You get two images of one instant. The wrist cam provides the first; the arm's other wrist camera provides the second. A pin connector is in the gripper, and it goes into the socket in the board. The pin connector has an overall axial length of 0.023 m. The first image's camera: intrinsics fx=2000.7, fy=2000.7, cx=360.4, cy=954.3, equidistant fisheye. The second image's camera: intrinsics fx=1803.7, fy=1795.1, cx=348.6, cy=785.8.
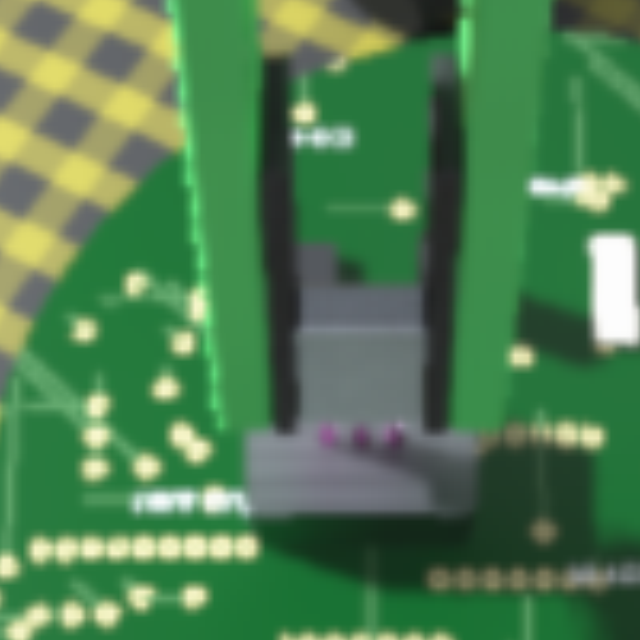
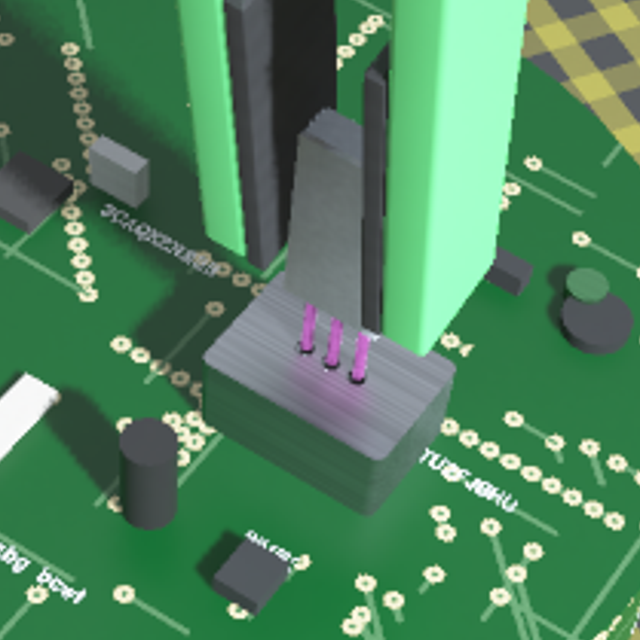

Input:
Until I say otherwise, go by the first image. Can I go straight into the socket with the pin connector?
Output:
Yes. It's lined up and straight, so guide it straight in.
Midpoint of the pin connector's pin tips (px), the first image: (361, 438)
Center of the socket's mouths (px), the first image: (361, 437)
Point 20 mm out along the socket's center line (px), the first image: (361, 328)
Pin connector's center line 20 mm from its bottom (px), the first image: (360, 329)
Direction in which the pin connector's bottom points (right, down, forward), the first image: [0.00, 0.13, 0.99]
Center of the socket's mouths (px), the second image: (330, 362)
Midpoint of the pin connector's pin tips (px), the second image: (332, 360)
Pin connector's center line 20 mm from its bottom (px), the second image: (358, 180)
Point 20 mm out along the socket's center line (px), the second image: (356, 183)
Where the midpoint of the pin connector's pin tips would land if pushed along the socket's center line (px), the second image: (332, 361)
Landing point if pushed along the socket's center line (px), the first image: (361, 439)
